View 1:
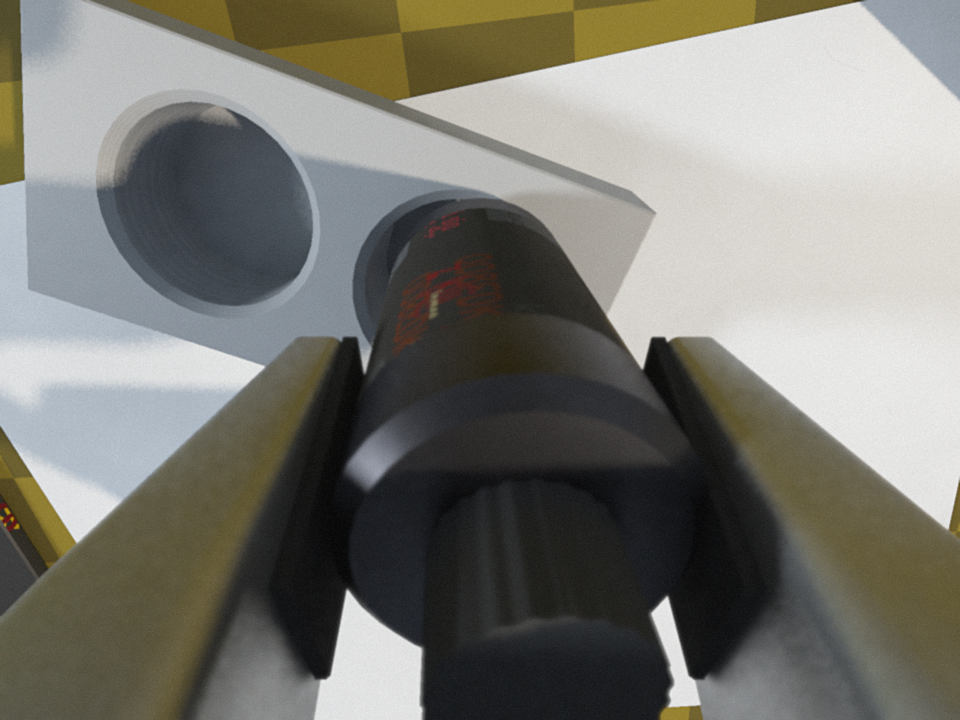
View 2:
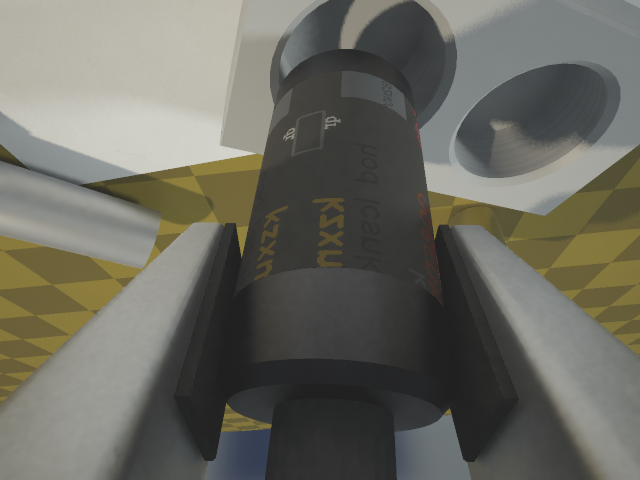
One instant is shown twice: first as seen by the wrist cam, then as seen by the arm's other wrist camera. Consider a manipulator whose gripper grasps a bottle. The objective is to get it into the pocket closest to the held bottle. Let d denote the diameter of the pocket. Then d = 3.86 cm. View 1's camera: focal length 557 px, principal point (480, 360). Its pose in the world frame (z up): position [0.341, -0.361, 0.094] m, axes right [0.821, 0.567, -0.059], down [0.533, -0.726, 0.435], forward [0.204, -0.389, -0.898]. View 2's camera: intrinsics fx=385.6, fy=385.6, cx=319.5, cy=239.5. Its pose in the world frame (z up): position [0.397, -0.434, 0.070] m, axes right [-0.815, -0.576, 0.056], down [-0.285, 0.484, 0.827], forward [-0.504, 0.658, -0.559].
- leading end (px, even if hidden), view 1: (479, 283)
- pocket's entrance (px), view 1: (458, 300)
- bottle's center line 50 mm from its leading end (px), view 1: (504, 439)
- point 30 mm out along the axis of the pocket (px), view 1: (440, 368)
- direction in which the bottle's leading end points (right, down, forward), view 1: [-0.06, -0.46, 0.89]
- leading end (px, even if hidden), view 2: (344, 112)
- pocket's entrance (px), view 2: (362, 84)
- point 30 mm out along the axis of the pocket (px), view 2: (381, 180)
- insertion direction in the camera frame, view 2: [-0.06, -0.83, 0.56]
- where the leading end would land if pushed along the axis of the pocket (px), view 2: (342, 102)
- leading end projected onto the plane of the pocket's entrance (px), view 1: (480, 277)
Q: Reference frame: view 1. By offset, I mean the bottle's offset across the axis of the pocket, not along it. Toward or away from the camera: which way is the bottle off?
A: Toward the camera
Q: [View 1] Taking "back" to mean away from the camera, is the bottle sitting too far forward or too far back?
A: too far forward
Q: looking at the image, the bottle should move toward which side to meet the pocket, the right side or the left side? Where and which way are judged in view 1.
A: the left side
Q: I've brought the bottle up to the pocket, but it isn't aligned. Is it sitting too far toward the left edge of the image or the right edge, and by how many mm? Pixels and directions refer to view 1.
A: The right edge, 3.0 mm
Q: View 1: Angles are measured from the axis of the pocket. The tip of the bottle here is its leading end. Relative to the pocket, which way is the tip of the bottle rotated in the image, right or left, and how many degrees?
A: Left, 7 degrees
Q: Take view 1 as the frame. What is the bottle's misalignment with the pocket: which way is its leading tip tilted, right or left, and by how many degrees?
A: Left, 7 degrees
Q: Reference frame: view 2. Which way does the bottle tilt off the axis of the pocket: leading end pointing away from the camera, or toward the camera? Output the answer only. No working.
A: away
